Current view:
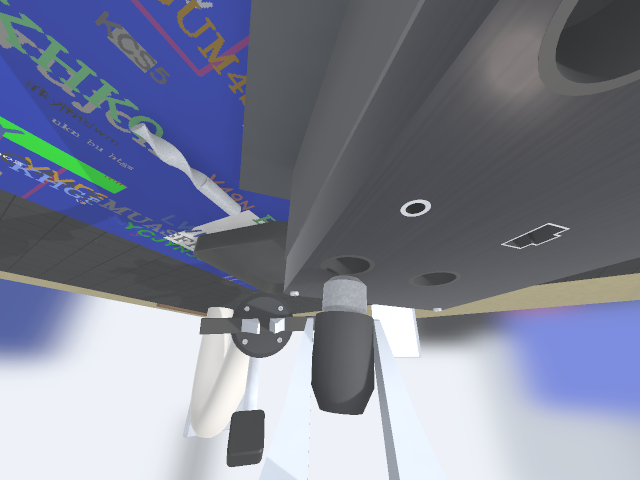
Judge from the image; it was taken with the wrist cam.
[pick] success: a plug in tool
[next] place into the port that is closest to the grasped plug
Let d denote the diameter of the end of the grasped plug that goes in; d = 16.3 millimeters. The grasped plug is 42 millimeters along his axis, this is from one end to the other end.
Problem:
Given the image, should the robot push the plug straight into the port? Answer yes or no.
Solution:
No. Tilt the plug's back end 3 degrees to the right, pivoting on its tip. Shift the plug 1 mm to the right and 6 mm nearer to the camera. Then guide it straight in.
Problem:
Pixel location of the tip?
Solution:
(345, 280)
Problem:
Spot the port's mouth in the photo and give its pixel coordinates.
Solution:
(347, 266)
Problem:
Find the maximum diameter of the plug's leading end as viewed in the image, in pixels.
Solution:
29 px
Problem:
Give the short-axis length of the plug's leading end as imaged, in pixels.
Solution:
10 px
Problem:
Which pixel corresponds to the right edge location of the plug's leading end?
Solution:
(360, 281)
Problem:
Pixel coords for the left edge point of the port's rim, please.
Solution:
(324, 266)
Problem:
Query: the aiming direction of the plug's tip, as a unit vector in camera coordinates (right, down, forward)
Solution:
[0.08, -0.88, 0.47]
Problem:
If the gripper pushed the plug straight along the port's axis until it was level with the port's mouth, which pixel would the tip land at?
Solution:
(345, 271)
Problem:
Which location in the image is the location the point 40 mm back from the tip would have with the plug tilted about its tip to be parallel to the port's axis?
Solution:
(348, 403)
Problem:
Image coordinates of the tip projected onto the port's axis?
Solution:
(347, 275)
